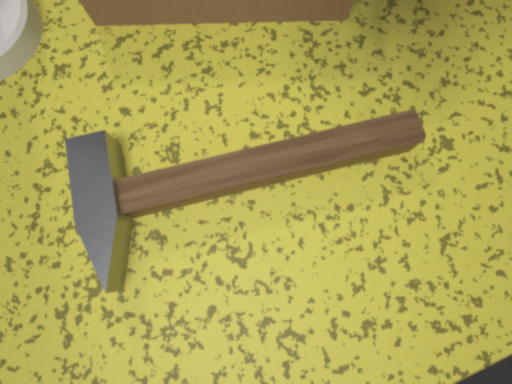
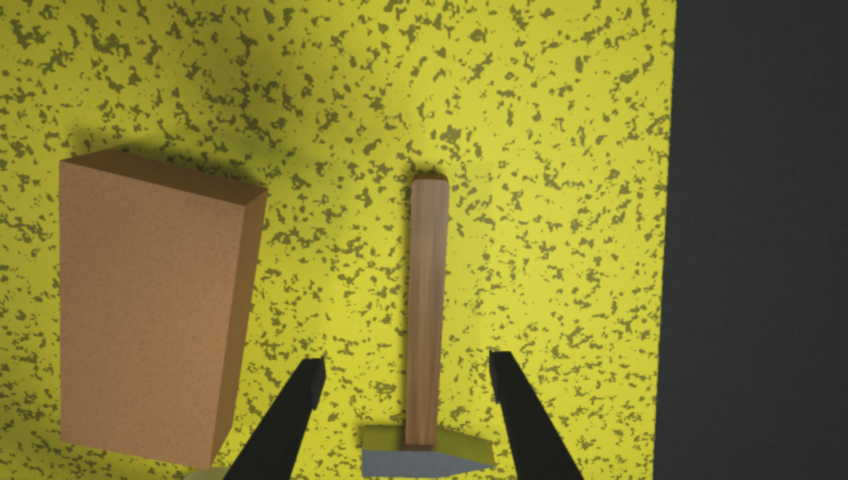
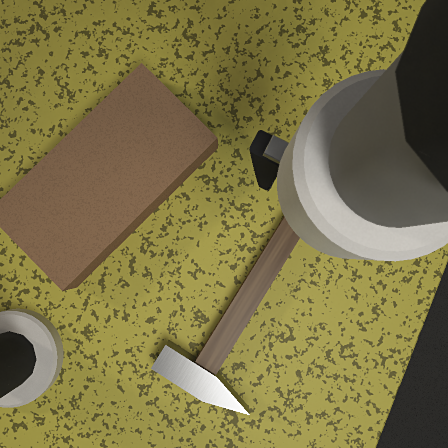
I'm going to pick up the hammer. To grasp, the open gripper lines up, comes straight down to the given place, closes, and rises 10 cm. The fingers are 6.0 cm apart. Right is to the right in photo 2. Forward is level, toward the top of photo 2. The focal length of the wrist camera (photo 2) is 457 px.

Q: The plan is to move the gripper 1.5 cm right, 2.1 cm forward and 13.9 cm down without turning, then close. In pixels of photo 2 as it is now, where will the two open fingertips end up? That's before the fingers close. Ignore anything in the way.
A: (390, 207) and (484, 203)

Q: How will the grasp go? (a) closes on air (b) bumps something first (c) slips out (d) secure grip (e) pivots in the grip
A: e

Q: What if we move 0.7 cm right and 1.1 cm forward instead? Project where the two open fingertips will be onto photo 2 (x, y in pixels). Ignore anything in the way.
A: (342, 341) and (509, 335)

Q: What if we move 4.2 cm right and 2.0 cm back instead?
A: (439, 411) and (596, 405)

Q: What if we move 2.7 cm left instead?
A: (252, 366) and (415, 360)

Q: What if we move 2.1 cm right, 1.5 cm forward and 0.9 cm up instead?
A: (377, 346) and (556, 339)
